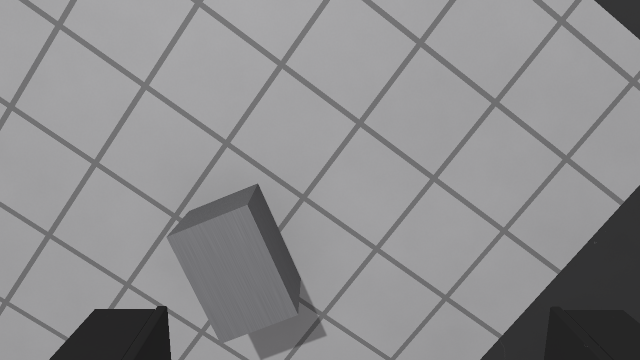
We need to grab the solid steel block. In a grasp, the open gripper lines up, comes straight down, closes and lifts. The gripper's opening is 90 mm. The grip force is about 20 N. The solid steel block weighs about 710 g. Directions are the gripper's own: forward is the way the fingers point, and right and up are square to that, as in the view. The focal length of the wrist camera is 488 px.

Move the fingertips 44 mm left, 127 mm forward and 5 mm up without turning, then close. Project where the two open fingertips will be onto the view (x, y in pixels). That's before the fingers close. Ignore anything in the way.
(154, 189) and (338, 190)

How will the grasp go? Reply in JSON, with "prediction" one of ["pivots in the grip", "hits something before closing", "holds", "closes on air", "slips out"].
{"prediction": "slips out"}

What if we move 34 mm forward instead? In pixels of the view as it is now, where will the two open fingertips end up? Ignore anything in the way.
(203, 280) and (494, 281)

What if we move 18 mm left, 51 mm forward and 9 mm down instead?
(164, 282) and (424, 282)
